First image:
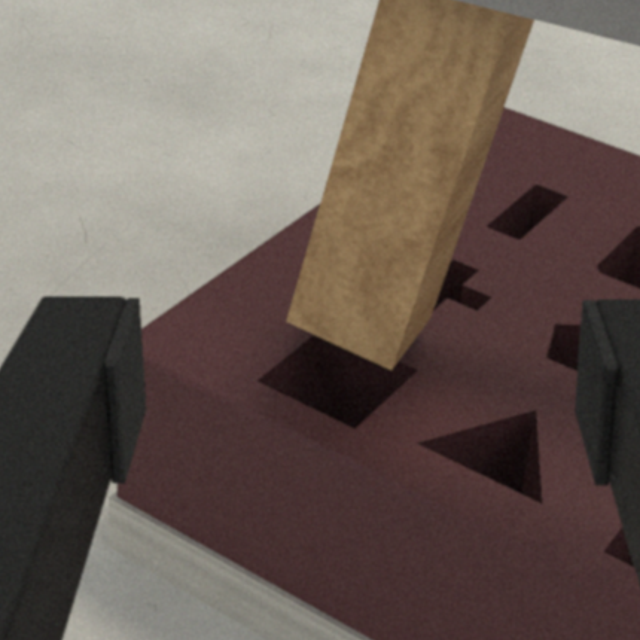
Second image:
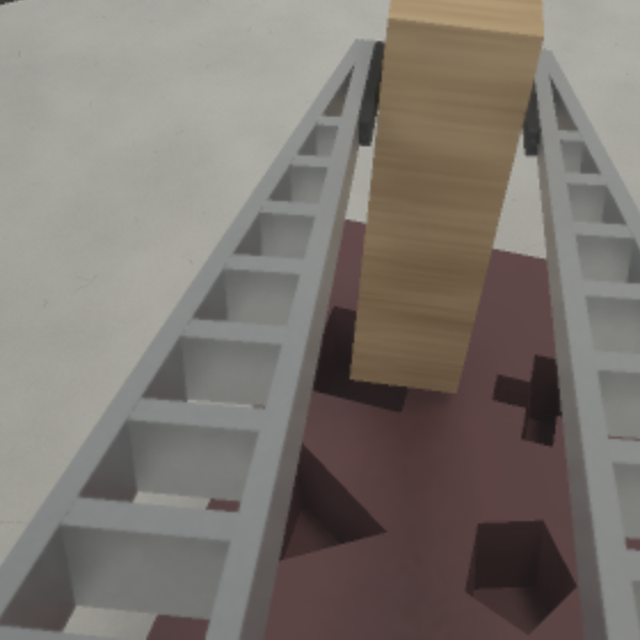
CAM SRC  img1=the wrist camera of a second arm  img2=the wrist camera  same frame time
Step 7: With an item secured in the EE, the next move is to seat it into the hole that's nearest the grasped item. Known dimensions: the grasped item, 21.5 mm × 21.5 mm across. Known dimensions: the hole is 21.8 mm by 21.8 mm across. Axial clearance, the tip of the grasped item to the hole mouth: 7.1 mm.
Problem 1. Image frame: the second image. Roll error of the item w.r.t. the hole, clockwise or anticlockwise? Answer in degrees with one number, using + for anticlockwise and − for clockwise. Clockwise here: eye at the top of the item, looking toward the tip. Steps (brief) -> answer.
Across its tip, its midline runs from (356, 329) to (458, 343)
Matched to the hole, that would run from (358, 321) to (457, 352)
So it's rolled about 11° anticlockwise
So: 11
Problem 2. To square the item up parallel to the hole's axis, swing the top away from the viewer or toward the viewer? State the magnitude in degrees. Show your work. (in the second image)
If it were straight, the item would be seen about 40° from end-on
It's seen about 31° from end-on
Its top leans 40 - 31 = 9° toward the viewer, so its tip points away from the viewer
So: Away, 9°
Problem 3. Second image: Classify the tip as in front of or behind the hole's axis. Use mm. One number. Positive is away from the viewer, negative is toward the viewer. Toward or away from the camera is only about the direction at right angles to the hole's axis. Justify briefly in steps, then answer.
The second image: tip at (407, 336), hole at (365, 356)
The first image: tip at (360, 320), hole at (338, 375)
Let g be the gap along the axis, d the offset away from the second image's camera, and s the offset to the right in the second image
s ≈ 8.9 mm
In the second image it looks 3.4 mm out along the axis: 0.62 g + 0.78 d - 0.03 s = 3.4
In the first image it looks 3.1 mm across the axis (right is positive): -0.97 d + 0.25 s = 3.1
Solving: g = 7.0 mm, d = -0.9 mm
So: -0.9
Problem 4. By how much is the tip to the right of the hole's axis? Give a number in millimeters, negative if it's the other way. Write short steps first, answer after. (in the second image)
Tip at (407, 336), hole at (365, 356)
Gap along the axis ≈ 7.1 mm
Pushed straight in, it lands at (407, 359)
Its miss has a component of 41.8 px to the right
Scale that way ≈ 4.67 px/mm
Offset = 41.8 / 4.67 = 9.0 mm
So: 9.0
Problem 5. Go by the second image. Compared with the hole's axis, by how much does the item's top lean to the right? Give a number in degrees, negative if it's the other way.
5
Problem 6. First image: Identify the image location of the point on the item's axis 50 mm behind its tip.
(434, 85)
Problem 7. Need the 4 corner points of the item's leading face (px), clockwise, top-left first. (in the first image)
(330, 273), (430, 318), (391, 370), (286, 321)
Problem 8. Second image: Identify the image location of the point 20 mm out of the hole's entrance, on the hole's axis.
(363, 289)
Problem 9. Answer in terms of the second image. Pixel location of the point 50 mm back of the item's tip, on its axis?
(433, 183)
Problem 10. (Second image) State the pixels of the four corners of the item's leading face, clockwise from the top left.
(362, 284), (459, 297), (456, 393), (349, 379)
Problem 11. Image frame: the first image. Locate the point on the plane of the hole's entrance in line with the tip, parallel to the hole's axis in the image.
(357, 349)
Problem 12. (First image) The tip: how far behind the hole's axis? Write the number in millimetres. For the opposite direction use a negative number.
8.4
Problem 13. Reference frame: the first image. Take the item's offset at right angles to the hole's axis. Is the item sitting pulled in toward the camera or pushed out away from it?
Pushed out away from the camera, 8.4 mm.
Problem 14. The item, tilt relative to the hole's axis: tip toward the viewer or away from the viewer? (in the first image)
Toward
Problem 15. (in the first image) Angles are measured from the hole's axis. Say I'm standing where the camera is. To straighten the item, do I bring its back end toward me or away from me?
Toward
